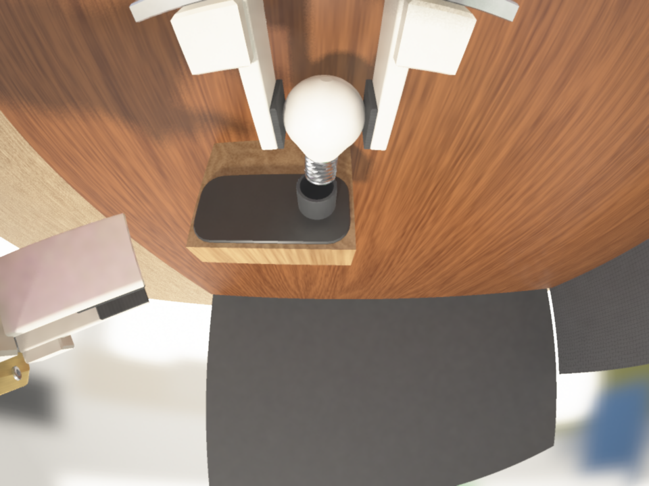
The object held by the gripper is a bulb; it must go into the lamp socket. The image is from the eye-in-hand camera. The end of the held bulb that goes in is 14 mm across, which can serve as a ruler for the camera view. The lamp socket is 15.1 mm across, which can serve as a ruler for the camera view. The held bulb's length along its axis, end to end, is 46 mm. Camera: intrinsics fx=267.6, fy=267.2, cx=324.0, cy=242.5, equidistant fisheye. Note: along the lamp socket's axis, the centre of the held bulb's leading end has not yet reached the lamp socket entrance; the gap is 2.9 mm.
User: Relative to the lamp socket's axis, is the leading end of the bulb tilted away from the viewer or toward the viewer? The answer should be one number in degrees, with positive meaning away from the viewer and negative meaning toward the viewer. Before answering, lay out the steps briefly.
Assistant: Leading end at [320, 174]
30 mm back along its center line: [323, 117]
If it were straight, that would be at [320, 122]
The difference has a component of 5.6 px away from the viewer
At about 1.75 px/mm, that's 5.6 / 1.75 = 3.2 mm
Its back end leans asin(3.2 / 30) = 6° that way, so its leading end points toward the viewer
Answer: -6
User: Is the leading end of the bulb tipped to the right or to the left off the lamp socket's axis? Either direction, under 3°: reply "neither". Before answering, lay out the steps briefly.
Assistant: Leading end at [320, 174]
30 mm back along its center line: [323, 117]
If it were straight, that would be at [320, 122]
The difference has a component of 3.1 px to the right
At about 2.82 px/mm, that's 3.1 / 2.82 = 1.1 mm
Its back end leans asin(1.1 / 30) = 2° that way, so its leading end points to the left
Answer: neither
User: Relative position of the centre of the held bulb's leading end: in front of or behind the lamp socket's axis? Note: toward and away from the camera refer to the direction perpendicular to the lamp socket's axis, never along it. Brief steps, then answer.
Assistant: Leading end at [320, 174], lamp socket at [316, 185]
Gap along the axis ≈ 2.9 mm
Pushed straight in, it lands at [320, 178]
Its miss has a component of 7.0 px away from the viewer
Scale that way ≈ 1.79 px/mm
Offset = 7.0 / 1.79 = 3.9 mm
Answer: Behind
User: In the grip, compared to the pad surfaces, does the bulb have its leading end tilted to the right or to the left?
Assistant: Left
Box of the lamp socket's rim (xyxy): [299, 172, 333, 199]
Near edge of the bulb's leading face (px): [320, 185]
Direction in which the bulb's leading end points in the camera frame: [-0.05, 0.49, 0.87]
